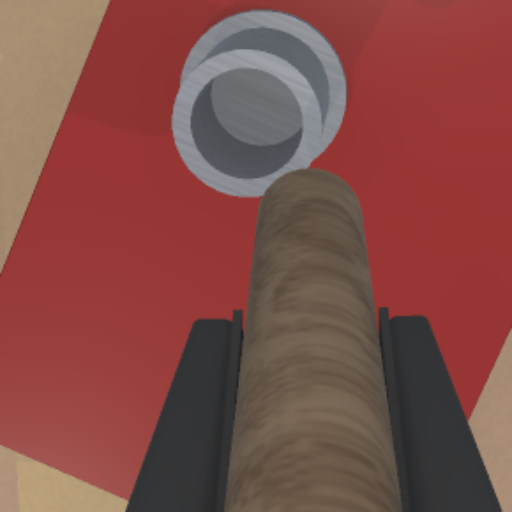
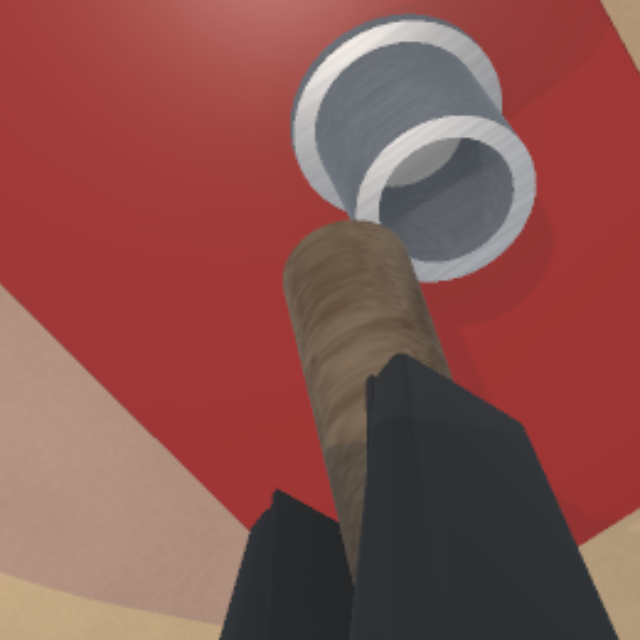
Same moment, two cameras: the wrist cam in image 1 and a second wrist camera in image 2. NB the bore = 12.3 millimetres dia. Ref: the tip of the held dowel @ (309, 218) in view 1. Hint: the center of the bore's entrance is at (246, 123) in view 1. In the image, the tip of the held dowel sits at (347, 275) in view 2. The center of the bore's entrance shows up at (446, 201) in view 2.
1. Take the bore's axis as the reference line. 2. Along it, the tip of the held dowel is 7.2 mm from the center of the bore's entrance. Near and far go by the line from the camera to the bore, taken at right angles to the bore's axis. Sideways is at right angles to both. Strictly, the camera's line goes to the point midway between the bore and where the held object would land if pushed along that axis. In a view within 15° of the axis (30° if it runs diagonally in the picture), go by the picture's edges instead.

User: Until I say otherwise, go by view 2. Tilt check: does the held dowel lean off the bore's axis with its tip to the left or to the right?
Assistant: Right
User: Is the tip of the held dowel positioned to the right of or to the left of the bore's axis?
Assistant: Left
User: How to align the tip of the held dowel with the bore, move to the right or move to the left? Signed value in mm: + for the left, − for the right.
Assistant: -10.3
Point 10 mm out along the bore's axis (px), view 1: (233, 147)
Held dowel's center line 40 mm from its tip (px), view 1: (312, 439)
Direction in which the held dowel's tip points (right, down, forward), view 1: [-0.01, -0.15, 0.99]
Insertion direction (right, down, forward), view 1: [0.07, -0.10, 0.99]
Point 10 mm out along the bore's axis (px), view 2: (483, 261)
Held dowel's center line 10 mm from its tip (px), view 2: (368, 347)
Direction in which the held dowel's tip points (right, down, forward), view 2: [-0.16, -0.63, 0.76]
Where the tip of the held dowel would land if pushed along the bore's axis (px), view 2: (326, 231)
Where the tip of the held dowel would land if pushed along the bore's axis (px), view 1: (314, 197)
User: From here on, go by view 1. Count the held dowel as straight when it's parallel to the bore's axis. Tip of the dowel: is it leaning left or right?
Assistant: Left.
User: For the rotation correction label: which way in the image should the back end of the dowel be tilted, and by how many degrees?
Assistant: Left, 5°
